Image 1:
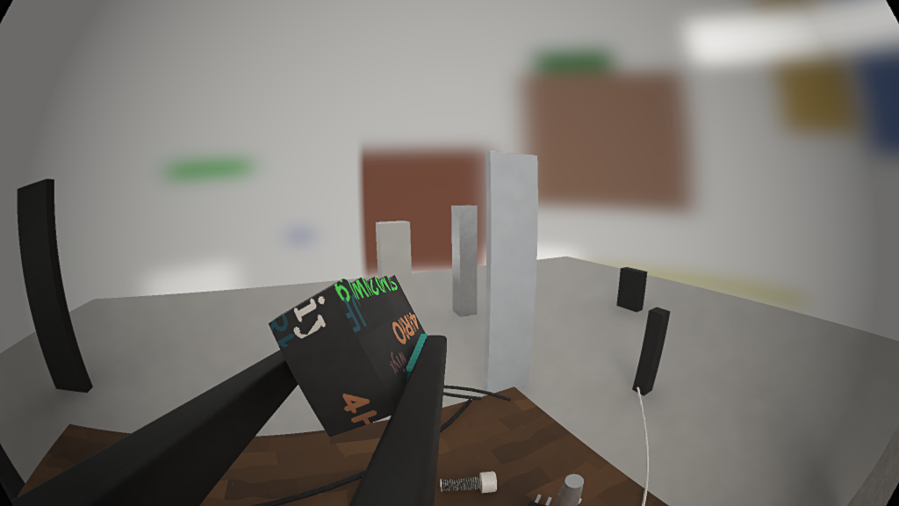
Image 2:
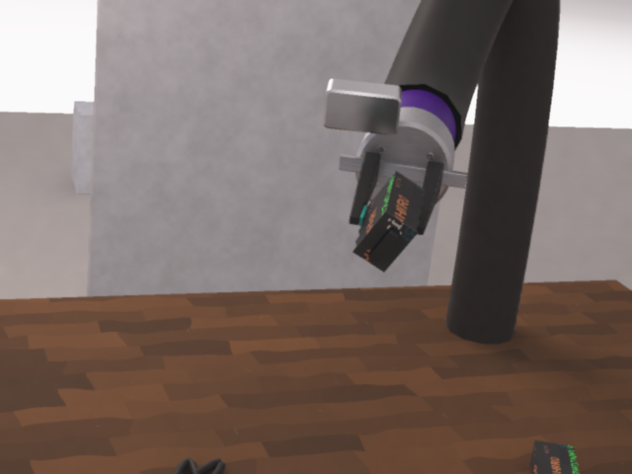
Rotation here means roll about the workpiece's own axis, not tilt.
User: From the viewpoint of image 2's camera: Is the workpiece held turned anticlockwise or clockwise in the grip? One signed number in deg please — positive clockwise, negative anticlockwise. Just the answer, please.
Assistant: +28
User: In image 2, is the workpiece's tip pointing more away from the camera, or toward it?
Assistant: toward
